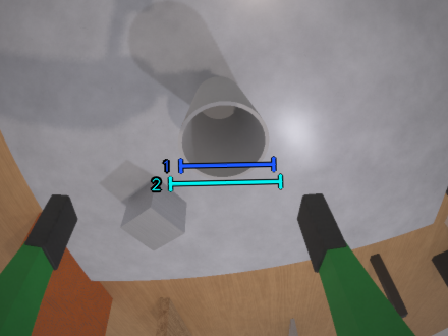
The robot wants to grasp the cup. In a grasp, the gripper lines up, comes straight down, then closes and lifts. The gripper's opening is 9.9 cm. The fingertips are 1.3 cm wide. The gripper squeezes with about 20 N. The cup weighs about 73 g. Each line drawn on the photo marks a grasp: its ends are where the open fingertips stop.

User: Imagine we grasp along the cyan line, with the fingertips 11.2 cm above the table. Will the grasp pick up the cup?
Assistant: No
